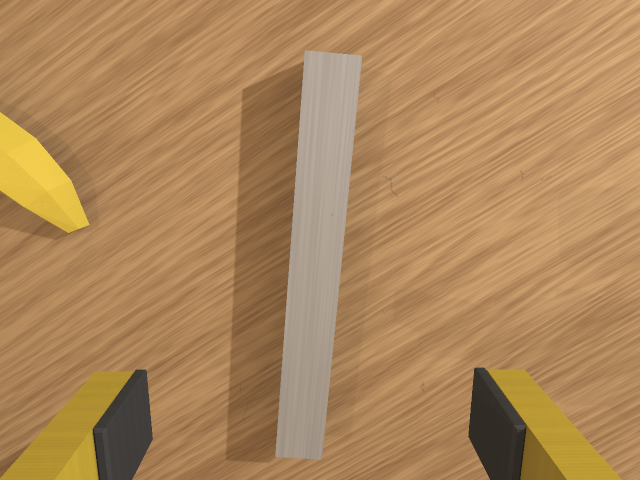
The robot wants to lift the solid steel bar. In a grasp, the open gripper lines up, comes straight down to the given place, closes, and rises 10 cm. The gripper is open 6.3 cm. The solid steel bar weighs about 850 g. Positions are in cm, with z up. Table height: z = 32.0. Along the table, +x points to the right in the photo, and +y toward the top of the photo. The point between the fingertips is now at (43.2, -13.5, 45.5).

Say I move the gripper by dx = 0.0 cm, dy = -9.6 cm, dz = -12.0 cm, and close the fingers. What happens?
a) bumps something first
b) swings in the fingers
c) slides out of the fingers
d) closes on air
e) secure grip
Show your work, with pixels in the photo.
Open fingertips: (247, 439) and (375, 438)
Their height above the table: 1.6 cm
Way in: clear.
The fingers overlap it by 1.2 cm from their tips.
Width at the pads: 2.1 cm
Once gripped, the pads press on it head-on.
Weight: about 850 g
Center of mass: (314, 267), 8.7 cm horizontally from the middle of where it's gripped
That's more twist than the pads can resist.
Answer: b

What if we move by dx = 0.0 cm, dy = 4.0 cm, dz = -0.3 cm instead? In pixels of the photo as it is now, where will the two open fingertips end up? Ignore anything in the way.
(137, 197) and (481, 197)

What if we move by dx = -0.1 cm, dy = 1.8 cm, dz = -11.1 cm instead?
(233, 212) and (383, 212)

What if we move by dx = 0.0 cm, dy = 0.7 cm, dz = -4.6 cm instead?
(201, 292) and (419, 291)

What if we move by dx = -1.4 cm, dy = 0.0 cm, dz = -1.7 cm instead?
(111, 363) and (384, 361)

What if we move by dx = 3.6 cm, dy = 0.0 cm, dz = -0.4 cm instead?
(332, 391) and (635, 389)
